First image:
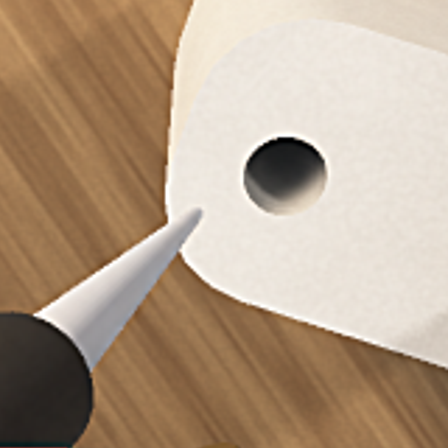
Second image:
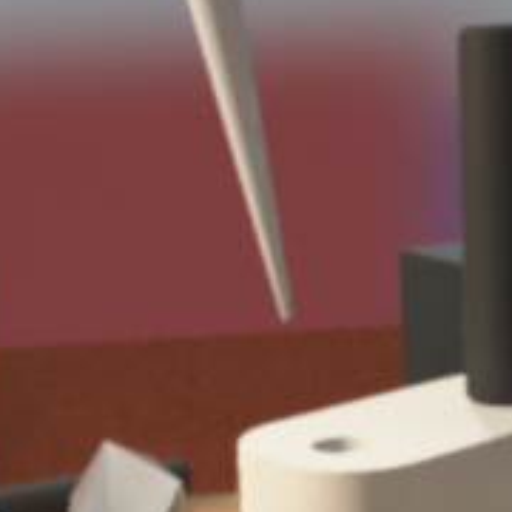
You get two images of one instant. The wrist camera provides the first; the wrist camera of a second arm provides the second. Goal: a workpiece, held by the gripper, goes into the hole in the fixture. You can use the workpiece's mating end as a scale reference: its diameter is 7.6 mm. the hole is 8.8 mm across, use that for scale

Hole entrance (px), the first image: (285, 176)
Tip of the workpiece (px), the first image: (196, 214)
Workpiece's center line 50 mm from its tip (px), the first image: (36, 368)
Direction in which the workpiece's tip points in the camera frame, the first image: [0.42, -0.30, 0.86]
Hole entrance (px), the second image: (340, 444)
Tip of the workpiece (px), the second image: (287, 317)
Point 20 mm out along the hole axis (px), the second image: (334, 311)
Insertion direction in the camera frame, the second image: [0.05, 0.96, 0.26]
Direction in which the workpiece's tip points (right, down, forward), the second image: [0.21, 0.88, 0.42]
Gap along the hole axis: 2.08 cm
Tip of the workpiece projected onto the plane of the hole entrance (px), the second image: (295, 459)
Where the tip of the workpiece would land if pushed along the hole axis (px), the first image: (197, 158)
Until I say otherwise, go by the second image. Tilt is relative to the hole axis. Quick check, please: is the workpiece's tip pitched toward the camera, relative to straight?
No
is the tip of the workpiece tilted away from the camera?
yes
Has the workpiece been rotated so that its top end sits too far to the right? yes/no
no
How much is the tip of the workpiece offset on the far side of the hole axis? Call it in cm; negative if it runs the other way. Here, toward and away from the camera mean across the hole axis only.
-0.68
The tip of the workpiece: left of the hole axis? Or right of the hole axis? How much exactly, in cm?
Left, 0.66 cm
